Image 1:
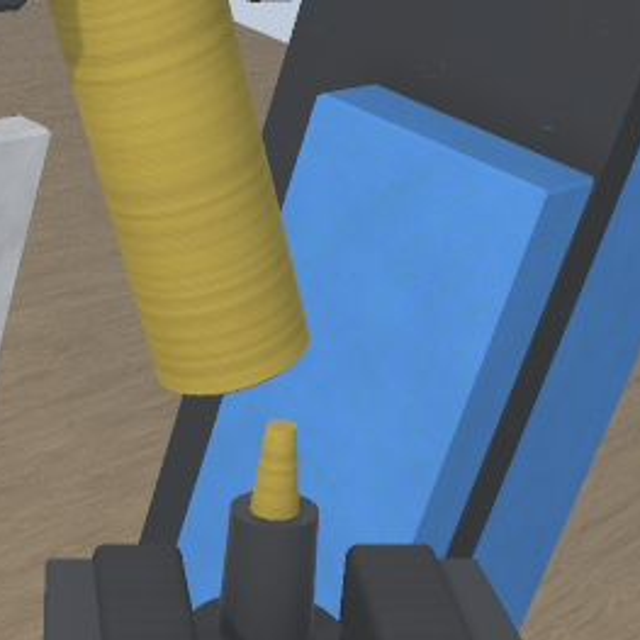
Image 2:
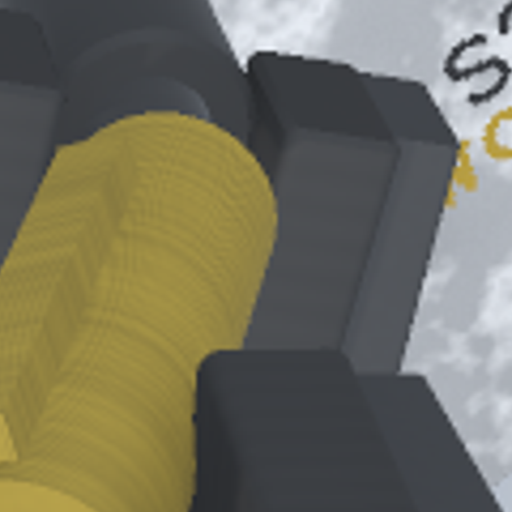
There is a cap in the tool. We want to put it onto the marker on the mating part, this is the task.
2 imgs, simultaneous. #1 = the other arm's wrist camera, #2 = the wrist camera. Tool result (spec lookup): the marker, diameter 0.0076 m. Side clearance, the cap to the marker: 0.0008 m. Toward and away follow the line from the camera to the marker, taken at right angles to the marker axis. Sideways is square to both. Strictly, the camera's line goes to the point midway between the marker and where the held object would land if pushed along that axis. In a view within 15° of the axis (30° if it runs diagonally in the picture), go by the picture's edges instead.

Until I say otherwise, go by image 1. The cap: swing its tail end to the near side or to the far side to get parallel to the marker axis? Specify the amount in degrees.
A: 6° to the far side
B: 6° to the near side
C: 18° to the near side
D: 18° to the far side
A
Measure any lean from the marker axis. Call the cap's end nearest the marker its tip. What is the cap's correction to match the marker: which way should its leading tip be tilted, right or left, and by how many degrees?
Left, 17 degrees
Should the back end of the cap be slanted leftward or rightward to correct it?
It should be slanted rightward.
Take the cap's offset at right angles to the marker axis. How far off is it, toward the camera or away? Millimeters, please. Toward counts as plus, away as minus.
-3.3 mm
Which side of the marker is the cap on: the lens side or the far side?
the far side
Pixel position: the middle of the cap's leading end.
(233, 357)
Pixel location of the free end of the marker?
(281, 425)
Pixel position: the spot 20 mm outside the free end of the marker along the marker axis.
(303, 160)
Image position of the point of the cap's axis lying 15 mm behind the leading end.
(184, 174)
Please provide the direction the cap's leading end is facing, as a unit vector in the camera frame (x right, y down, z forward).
[0.30, 0.79, 0.53]
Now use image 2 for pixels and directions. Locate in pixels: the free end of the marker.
(197, 258)
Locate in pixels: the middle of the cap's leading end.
(166, 214)
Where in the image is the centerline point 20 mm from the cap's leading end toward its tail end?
(102, 377)
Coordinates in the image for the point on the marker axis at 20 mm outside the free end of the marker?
(264, 425)
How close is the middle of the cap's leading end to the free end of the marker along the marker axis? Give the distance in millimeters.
3.9 mm
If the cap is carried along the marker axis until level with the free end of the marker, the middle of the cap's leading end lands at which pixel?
(154, 185)
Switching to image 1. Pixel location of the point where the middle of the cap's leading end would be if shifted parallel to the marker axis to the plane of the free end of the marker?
(230, 405)
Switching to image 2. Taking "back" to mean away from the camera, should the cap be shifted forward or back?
back
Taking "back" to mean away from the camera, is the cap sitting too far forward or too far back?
too far forward
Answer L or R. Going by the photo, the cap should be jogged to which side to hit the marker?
R
